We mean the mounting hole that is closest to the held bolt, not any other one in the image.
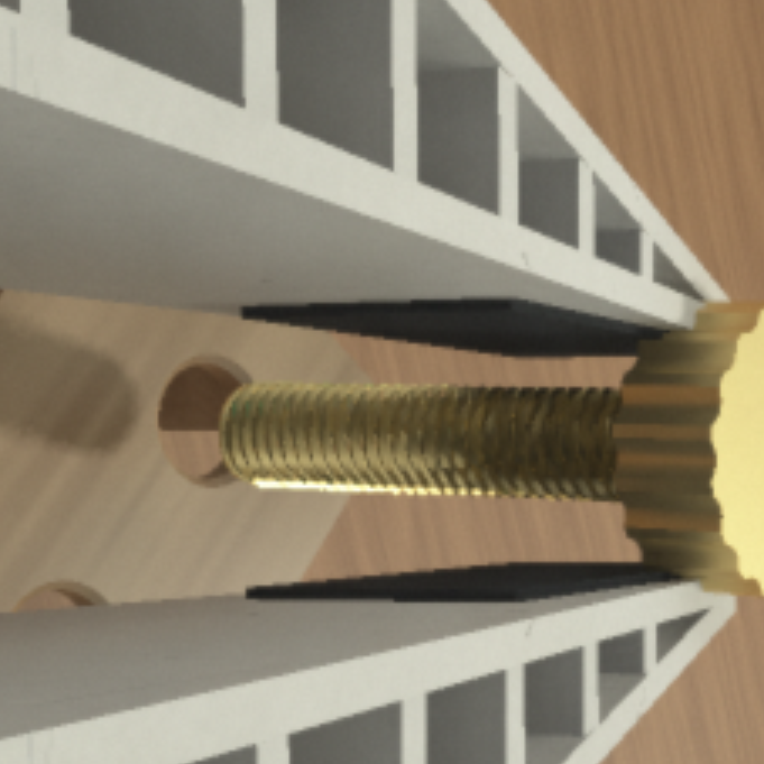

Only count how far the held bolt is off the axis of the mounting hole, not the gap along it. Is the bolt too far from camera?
No
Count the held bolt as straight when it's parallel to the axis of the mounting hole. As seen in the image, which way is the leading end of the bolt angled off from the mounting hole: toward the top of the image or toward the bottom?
top
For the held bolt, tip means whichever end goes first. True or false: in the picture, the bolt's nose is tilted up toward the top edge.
True
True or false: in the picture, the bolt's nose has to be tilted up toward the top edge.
False
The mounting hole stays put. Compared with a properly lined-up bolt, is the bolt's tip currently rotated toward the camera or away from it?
The tip is rotated 5° toward the camera.
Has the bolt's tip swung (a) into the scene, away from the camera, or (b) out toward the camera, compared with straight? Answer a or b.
b
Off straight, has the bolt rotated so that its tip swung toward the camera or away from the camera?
Toward the camera
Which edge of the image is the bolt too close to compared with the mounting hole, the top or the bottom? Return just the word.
bottom
